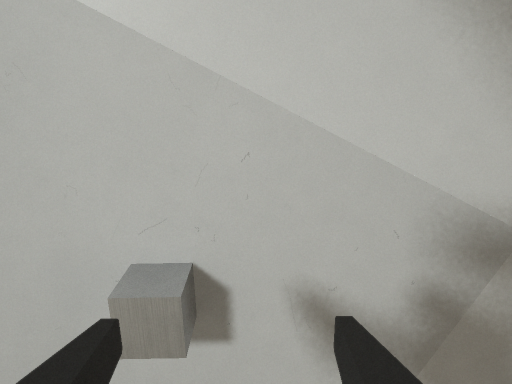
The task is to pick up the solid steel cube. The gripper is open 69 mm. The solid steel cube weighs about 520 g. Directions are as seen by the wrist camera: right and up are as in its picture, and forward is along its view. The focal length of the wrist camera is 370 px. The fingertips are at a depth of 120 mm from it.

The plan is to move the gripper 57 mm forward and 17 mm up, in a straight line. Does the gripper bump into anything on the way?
No

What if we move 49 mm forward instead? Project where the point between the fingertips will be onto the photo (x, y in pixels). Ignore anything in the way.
(235, 292)

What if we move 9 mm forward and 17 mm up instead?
(229, 274)

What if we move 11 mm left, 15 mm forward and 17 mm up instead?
(201, 269)

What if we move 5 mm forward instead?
(227, 327)

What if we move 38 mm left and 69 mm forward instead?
(164, 281)

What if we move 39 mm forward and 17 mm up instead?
(234, 257)
